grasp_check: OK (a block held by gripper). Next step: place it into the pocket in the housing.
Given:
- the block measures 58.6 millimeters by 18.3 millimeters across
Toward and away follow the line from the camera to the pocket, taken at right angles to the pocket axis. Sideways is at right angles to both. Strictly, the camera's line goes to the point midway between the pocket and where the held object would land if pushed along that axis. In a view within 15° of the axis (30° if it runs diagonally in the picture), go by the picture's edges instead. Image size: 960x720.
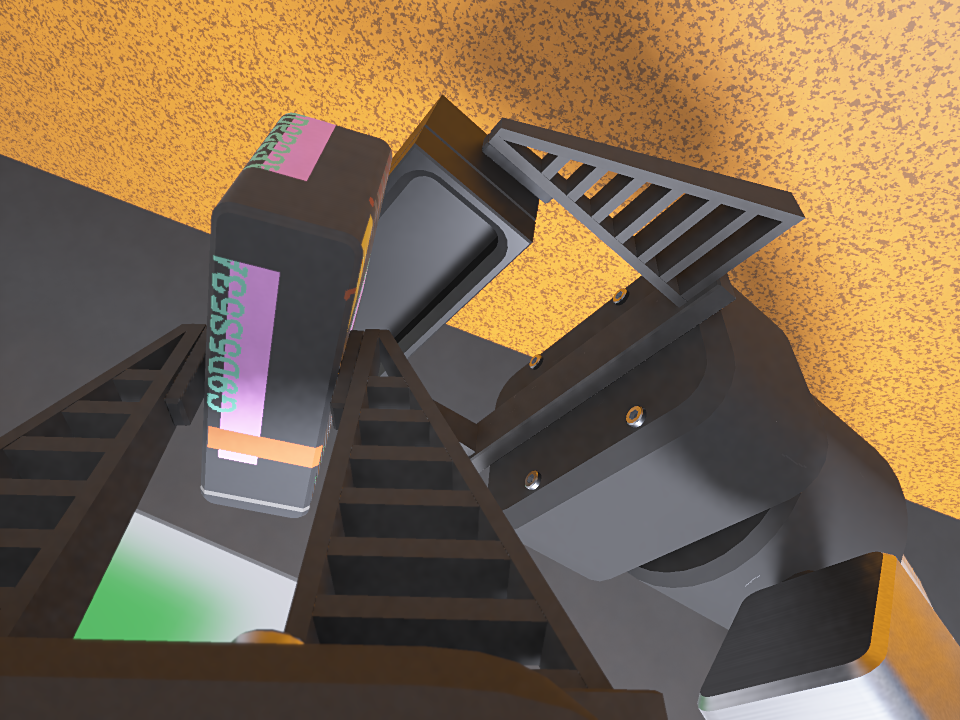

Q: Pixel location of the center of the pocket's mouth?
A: (372, 306)
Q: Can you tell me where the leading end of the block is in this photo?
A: (314, 275)
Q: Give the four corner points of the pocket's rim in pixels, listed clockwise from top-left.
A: (418, 173), (504, 243), (338, 403), (265, 357)
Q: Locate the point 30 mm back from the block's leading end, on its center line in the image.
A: (272, 382)
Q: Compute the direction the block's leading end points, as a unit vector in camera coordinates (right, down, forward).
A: [0.01, -0.64, 0.77]
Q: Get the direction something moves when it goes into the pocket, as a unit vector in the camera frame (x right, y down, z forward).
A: [0.14, -0.64, 0.75]
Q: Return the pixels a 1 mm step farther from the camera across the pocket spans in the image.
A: 3.8
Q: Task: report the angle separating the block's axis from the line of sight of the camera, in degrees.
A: 35°
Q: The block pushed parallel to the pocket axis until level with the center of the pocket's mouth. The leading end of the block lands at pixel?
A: (328, 254)
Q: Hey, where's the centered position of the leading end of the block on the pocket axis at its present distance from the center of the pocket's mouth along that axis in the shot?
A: (362, 329)
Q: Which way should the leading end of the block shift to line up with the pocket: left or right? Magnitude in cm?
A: Right, 1.24 cm
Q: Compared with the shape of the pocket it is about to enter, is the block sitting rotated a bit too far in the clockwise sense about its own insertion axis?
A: No
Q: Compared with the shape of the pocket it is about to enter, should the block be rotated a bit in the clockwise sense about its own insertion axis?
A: Yes
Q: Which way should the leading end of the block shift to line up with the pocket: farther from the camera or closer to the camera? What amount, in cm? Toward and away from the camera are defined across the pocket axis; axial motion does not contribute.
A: Farther, 0.63 cm
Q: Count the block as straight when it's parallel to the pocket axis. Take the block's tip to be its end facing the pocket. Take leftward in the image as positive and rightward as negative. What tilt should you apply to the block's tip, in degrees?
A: -6°
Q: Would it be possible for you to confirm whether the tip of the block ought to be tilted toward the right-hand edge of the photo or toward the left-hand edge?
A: It ought to be tilted toward the right-hand edge.
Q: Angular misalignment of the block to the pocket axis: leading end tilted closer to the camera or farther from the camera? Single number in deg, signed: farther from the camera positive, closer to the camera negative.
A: 5
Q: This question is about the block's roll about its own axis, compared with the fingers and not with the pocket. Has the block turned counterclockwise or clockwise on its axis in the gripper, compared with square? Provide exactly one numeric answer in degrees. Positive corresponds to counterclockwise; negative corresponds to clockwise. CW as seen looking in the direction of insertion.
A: -15
